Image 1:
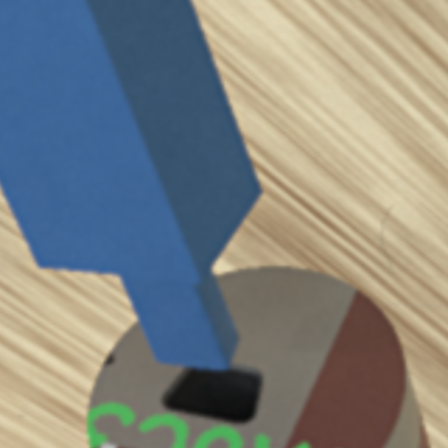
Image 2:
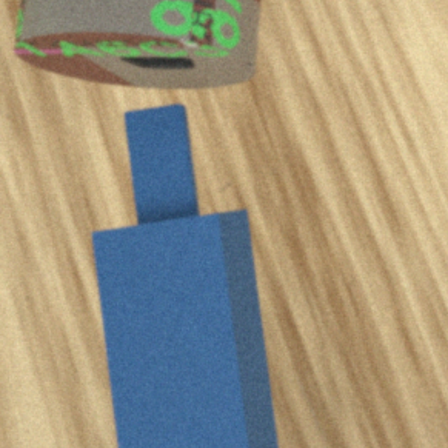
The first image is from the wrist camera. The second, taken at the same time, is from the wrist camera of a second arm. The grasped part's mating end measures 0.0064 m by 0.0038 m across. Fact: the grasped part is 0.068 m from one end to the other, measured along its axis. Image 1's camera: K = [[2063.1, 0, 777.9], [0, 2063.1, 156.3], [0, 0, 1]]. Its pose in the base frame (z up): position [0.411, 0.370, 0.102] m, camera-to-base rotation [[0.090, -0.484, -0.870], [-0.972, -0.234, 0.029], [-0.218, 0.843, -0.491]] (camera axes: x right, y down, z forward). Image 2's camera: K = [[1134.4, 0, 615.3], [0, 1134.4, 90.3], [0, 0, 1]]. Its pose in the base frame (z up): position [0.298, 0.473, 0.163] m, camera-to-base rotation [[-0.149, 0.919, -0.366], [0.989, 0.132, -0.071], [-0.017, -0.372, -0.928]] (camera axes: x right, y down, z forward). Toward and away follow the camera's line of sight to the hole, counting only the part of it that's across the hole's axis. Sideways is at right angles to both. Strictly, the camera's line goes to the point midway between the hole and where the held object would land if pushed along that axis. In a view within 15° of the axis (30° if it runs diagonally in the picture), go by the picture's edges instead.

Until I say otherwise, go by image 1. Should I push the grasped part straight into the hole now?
No. Tilt the grasped part's rear end 13° nearer to the camera, pivoting on its tip. Then guide it straight in.
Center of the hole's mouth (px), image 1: [216, 389]
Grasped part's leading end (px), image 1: [202, 350]
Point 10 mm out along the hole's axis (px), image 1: [185, 317]
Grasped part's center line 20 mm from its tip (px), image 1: [118, 149]
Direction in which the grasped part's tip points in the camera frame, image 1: [0.12, 0.77, 0.63]
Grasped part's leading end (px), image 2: [158, 108]
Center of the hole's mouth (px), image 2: [161, 63]
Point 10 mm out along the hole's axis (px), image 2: [152, 151]
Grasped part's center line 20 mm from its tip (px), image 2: [181, 288]
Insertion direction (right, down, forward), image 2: [0.00, -0.97, 0.23]
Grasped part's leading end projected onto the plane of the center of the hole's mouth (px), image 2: [162, 63]
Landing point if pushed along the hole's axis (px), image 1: [218, 386]

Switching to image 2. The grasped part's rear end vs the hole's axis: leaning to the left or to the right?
Right

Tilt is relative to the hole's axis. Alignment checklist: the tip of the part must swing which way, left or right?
right
